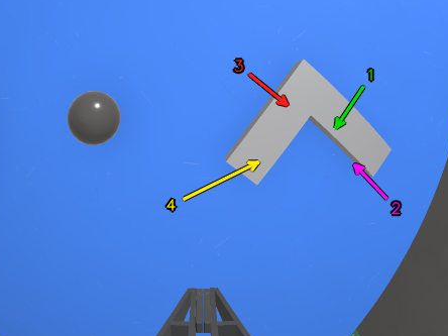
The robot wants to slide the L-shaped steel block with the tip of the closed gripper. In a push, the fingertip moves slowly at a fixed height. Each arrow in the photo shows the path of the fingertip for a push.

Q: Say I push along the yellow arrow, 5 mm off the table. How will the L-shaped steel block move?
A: It slides along with almost no turn.
